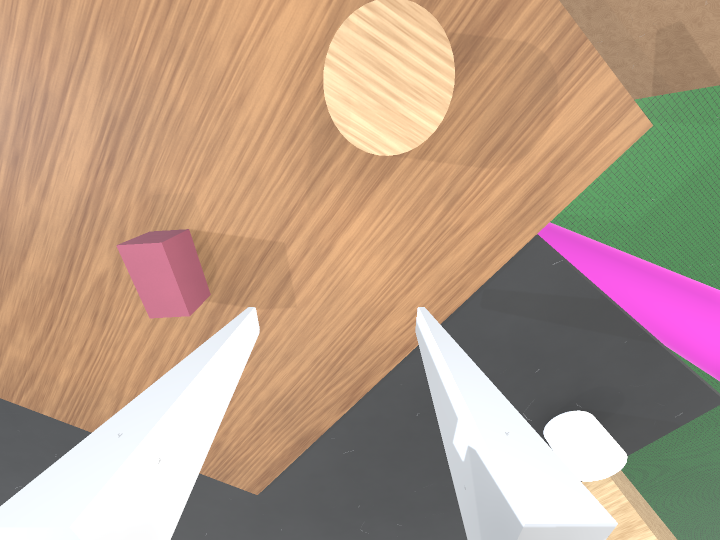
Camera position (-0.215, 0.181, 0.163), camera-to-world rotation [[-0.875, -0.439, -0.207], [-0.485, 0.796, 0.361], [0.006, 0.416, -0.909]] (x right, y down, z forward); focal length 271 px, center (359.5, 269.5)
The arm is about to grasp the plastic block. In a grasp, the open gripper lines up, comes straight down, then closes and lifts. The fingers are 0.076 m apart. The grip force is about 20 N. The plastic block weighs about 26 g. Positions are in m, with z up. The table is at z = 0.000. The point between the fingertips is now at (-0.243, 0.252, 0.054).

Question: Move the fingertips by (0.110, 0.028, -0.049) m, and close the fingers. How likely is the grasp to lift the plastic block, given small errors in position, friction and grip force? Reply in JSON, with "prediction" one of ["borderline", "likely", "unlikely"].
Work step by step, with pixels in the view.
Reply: Open fingertips: (93, 231) and (221, 231)
Their height above the table: 0.005 m
Way in: clear.
The fingers overlap it by 0.020 m from their tips.
Width at the pads: 0.024 m
Once gripped, the pads press on it head-on.
Weight: about 26 g
Center of mass: (169, 273), 0.022 m horizontally from the middle of where it's gripped
The pads can hold that.
Answer: {"prediction": "likely"}

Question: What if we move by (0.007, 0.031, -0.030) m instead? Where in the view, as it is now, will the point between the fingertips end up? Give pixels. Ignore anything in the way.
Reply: (307, 323)

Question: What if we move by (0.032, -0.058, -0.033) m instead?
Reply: (337, 167)
